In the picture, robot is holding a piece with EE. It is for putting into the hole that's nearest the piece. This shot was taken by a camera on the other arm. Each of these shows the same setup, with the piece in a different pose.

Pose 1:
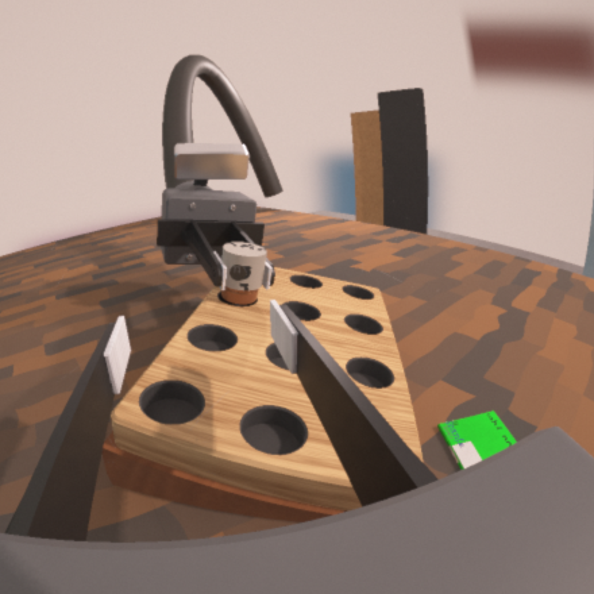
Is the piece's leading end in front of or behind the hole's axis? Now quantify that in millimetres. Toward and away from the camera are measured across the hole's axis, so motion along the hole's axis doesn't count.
2 mm in front
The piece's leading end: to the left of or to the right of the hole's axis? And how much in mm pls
1 mm right
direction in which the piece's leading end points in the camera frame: [-0.09, 0.90, 0.42]
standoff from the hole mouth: 2 mm

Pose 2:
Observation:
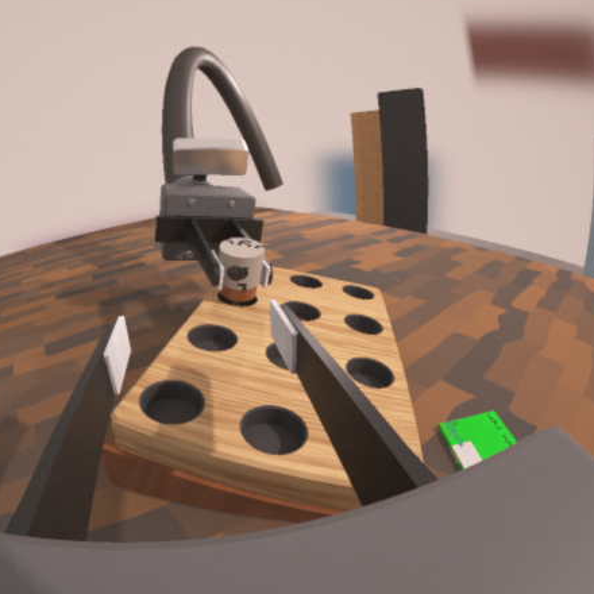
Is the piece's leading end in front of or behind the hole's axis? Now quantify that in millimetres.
0 mm
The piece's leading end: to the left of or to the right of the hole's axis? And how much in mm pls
0 mm
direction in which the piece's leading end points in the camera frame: [-0.05, 0.83, 0.55]
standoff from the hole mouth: 4 mm

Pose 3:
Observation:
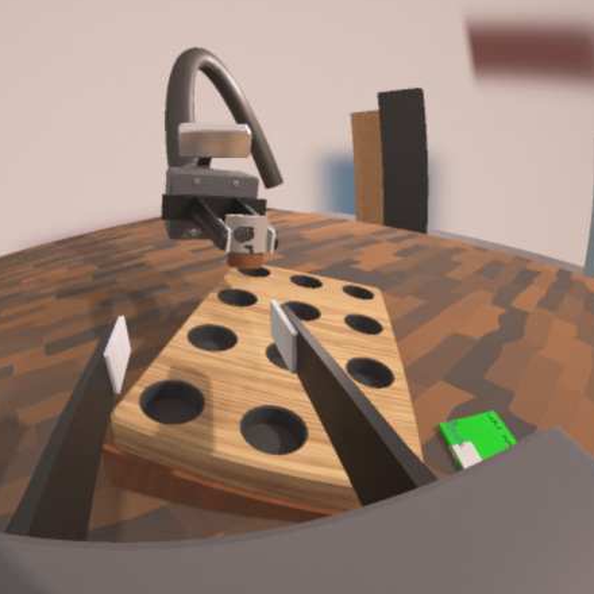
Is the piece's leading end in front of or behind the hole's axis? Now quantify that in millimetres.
7 mm behind
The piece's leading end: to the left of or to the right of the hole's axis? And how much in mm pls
2 mm right
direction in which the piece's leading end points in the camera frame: [-0.03, 0.97, 0.26]
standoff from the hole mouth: 19 mm

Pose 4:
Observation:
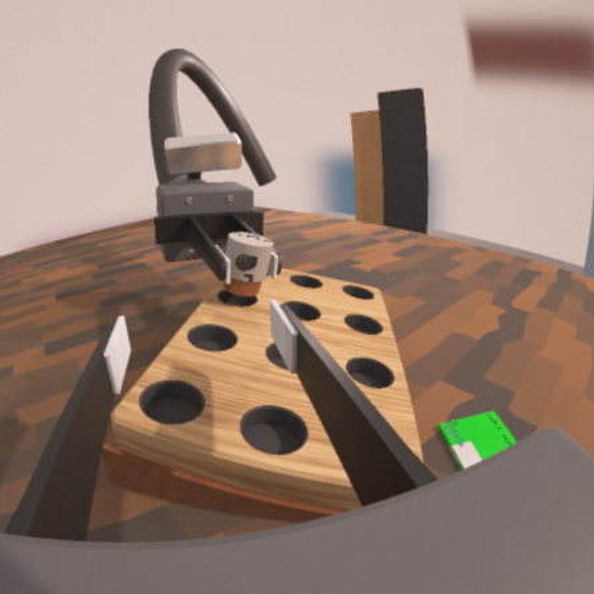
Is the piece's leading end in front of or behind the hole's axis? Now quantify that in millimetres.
7 mm in front
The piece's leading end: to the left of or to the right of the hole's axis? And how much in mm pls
2 mm right
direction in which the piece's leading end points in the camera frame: [-0.17, 0.90, 0.40]
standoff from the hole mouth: 10 mm

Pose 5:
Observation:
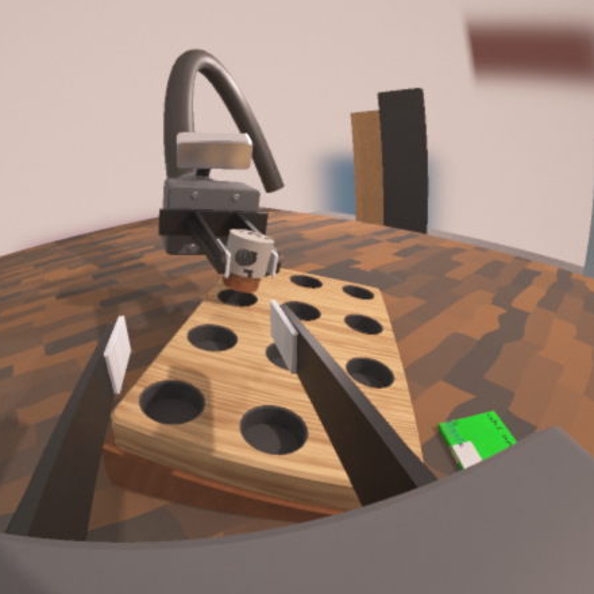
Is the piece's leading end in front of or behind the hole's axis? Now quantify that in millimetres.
6 mm in front
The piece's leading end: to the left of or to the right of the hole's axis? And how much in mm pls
1 mm right
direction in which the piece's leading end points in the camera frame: [-0.21, 0.91, 0.36]
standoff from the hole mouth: 11 mm

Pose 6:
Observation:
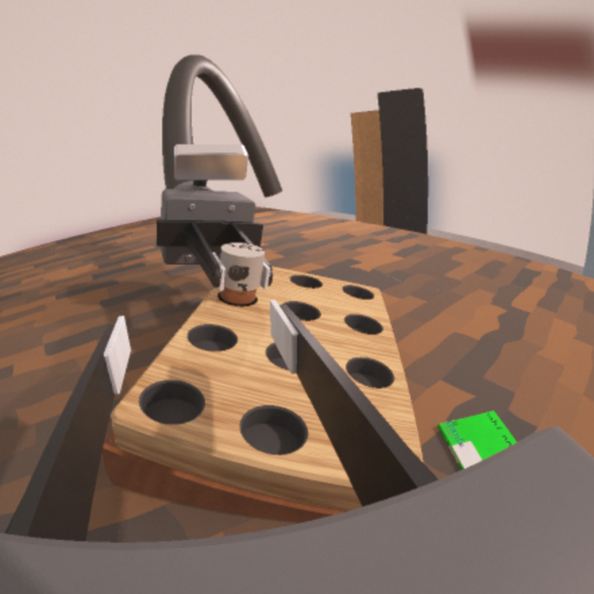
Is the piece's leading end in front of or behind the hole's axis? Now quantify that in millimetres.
0 mm
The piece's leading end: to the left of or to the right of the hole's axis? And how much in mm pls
0 mm
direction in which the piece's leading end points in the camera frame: [-0.09, 0.90, 0.42]
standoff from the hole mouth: 0 mm

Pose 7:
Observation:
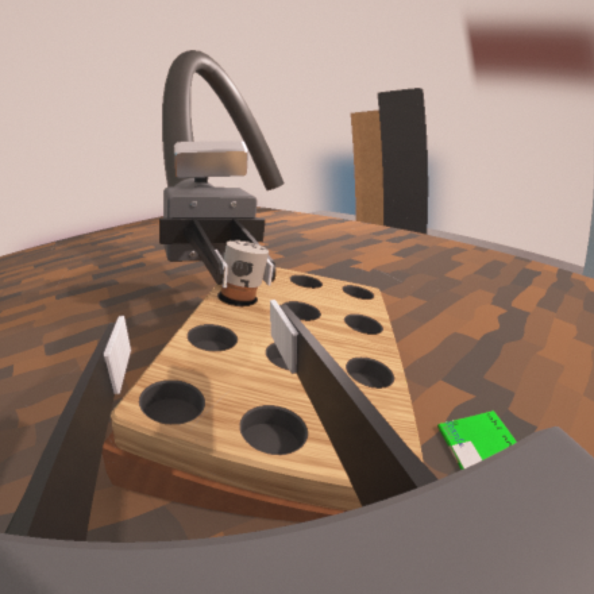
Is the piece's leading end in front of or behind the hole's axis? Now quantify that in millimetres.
2 mm behind
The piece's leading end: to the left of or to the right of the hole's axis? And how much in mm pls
0 mm
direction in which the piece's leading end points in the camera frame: [-0.18, 0.91, 0.36]
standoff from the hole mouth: 1 mm

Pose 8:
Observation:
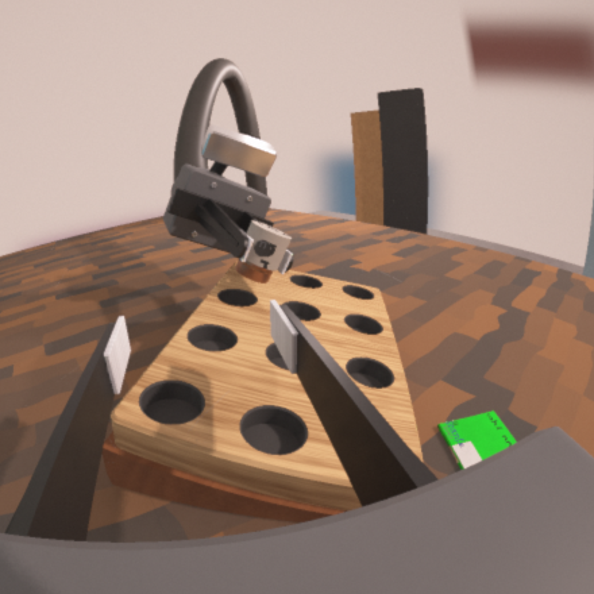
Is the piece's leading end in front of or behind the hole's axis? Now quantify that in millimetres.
3 mm behind
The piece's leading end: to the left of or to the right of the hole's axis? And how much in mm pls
7 mm right
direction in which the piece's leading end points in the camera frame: [-0.37, 0.87, 0.33]
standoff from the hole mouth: 15 mm
